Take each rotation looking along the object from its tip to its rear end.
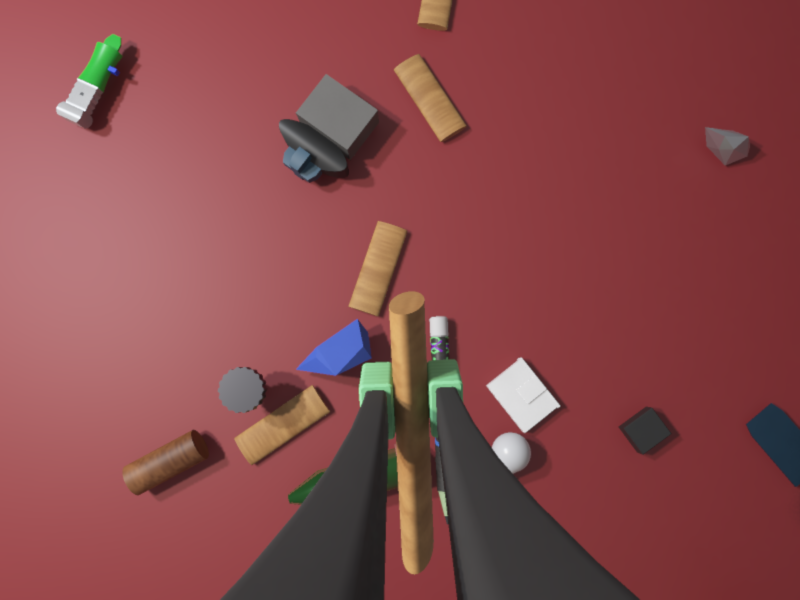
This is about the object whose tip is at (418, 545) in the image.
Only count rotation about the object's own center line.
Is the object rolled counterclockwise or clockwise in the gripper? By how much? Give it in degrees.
6° counterclockwise
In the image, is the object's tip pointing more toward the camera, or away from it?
away
